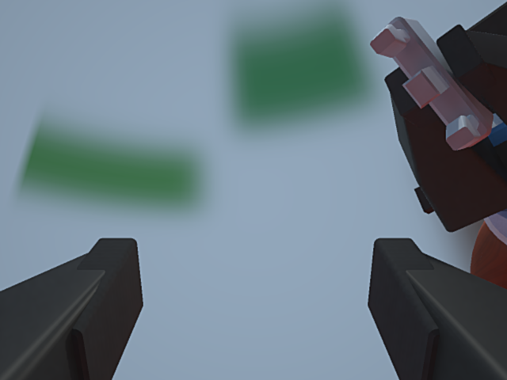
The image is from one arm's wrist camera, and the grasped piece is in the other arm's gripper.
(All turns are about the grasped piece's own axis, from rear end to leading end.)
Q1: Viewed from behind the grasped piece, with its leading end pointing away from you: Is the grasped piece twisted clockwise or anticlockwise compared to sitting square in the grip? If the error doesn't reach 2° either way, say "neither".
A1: Clockwise

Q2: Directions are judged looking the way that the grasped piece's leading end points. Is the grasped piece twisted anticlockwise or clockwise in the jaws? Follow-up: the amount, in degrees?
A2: 4.2° clockwise

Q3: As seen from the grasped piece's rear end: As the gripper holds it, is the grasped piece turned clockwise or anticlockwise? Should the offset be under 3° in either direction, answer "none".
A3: Clockwise

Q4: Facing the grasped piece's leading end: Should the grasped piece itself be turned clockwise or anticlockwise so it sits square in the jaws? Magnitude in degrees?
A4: 4.2° clockwise
